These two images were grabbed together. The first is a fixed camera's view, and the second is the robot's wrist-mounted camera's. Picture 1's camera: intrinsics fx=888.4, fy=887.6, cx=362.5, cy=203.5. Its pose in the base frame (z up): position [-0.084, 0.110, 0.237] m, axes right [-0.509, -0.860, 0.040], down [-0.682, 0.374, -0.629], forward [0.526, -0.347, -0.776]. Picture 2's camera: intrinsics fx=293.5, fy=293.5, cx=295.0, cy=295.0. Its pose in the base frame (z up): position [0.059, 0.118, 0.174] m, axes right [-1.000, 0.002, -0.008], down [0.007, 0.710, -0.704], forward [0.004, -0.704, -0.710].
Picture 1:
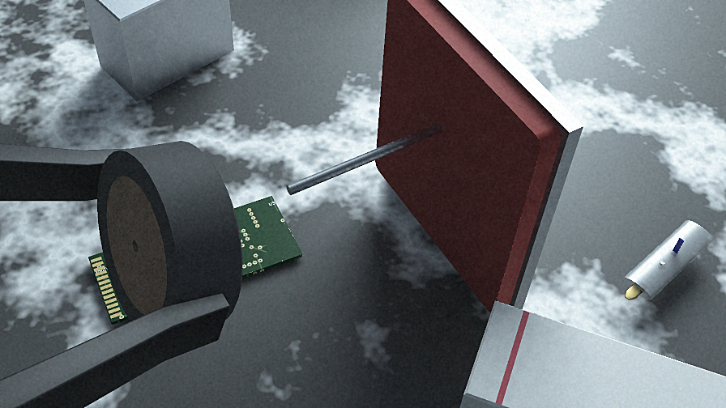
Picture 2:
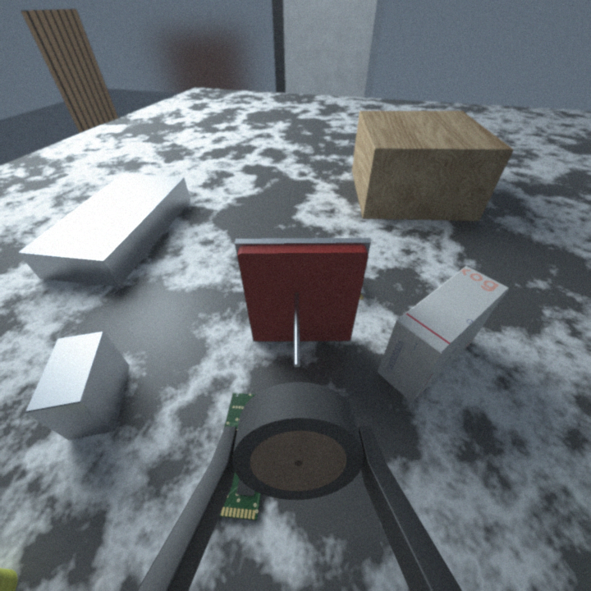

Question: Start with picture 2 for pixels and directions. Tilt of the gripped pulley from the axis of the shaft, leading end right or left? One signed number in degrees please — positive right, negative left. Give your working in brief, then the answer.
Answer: Leading end at [297, 423]
10 mm back along its center line: [297, 444]
If it were straight, that would be at [297, 448]
The difference has a component of 0.6 px right
At about 2.43 px/mm, that's 0.6 / 2.43 = 0.2 mm
Its rear end leans asin(0.2 / 10) = 1° that way, so its leading end points left
So: -1
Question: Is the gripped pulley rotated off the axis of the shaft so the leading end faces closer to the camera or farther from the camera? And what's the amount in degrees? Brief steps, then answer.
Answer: If it were straight, the gripped pulley would be seen about 69° from end-on
It's seen about 51° from end-on
Its rear end leans 69 - 51 = 18° closer to the camera, so its leading end points farther from the camera
So: 18° farther
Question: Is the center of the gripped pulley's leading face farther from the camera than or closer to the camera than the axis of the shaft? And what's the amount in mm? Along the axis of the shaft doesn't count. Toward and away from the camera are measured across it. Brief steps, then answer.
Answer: Picture 2: leading end at [297, 423], shaft at [297, 365]
Picture 1: leading end at [197, 232], shaft at [288, 190]
Let g be the gap along the axis, d the offset away from picture 2's camera, and s the offset to the right in picture 2
s ≈ -0.2 mm
In picture 2 it looks 24.9 mm out along the axis: 0.85 g + 0.52 d = 24.9
In picture 1 it looks 1.1 mm across the axis (down is positive): 0.6 d + 0.8 s = 1.1
Solving: g = 28.0 mm, d = 2.1 mm
So: 2.1 mm farther
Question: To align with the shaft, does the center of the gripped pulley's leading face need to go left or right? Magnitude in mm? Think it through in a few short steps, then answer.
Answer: Leading end at [297, 423], shaft at [297, 365]
Gap along the axis ≈ 27.9 mm
Pushed straight on, it lands at [296, 367]
Its miss has a component of 0.3 px left
Scale that way ≈ 1.99 px/mm
Offset = 0.3 / 1.99 = 0.2 mm
So: 0.2 mm right
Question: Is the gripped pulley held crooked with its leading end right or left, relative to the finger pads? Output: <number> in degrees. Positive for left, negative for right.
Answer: 1
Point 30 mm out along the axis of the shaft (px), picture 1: [189, 231]
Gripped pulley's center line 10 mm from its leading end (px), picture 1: [163, 240]
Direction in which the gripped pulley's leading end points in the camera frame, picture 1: [0.79, -0.18, 0.58]
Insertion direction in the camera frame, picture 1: [0.86, -0.37, 0.35]
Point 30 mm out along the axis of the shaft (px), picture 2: [297, 427]
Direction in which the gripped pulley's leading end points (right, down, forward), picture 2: [-0.02, -0.46, 0.89]
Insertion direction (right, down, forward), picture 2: [0.00, -0.71, 0.70]
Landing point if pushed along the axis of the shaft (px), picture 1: [288, 194]
